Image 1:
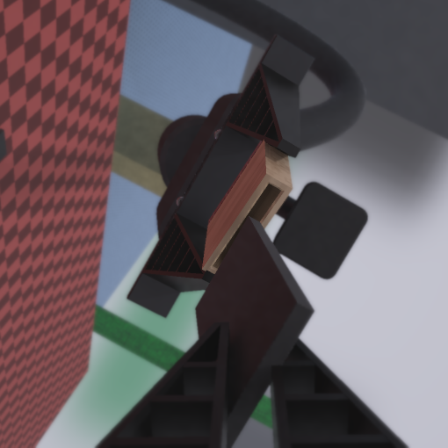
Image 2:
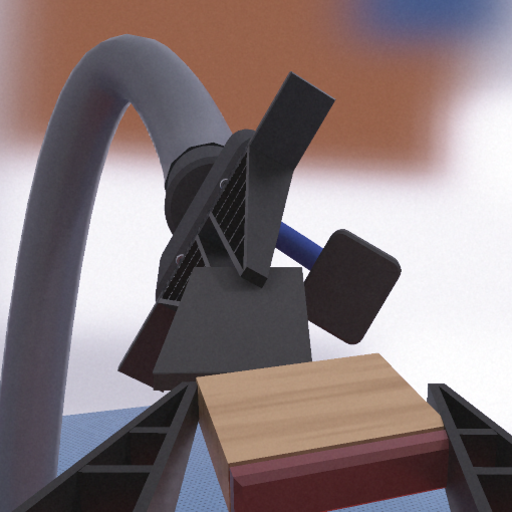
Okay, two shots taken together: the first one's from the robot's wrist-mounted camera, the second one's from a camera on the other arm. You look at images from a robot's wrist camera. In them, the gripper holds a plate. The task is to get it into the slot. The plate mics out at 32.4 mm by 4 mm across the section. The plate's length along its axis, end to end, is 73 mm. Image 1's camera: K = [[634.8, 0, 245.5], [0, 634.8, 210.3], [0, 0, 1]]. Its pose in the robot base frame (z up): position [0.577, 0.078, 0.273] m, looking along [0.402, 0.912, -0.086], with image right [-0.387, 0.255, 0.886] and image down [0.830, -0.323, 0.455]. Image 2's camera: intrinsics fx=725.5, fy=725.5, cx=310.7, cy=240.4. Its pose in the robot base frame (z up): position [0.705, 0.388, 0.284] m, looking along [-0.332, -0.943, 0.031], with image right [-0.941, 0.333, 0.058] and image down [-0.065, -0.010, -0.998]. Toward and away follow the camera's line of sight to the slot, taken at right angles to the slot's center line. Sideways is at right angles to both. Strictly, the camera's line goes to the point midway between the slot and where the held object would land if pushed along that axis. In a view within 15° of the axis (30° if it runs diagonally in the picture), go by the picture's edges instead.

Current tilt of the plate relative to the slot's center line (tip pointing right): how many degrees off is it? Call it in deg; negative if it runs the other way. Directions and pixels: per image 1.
-7

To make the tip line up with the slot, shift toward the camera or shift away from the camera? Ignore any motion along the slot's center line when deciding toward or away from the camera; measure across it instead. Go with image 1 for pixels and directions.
toward

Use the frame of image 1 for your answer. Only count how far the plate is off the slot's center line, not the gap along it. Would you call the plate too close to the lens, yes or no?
No

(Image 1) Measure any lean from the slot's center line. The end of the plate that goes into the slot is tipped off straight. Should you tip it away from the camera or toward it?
toward

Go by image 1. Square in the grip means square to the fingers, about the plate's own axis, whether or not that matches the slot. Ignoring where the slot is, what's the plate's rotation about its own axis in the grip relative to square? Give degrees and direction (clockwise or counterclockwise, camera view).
31° clockwise

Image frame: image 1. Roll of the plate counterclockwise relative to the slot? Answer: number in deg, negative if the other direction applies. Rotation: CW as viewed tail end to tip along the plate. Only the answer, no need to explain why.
+1
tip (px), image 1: (227, 265)
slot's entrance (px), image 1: (246, 230)
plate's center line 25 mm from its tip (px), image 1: (235, 293)
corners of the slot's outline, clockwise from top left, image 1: (268, 184), (281, 191), (224, 273), (212, 267)
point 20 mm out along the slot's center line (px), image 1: (245, 264)
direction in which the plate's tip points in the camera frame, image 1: [-0.12, -0.21, 0.97]
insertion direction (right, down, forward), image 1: [0.01, -0.43, 0.90]
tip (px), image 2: (233, 381)
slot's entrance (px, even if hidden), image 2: (290, 385)
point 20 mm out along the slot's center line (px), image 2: (265, 346)
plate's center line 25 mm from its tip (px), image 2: (239, 334)
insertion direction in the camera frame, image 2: [0.31, 0.26, -0.92]
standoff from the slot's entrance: 5.5 mm
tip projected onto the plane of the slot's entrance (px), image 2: (239, 393)
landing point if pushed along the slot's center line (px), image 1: (227, 256)
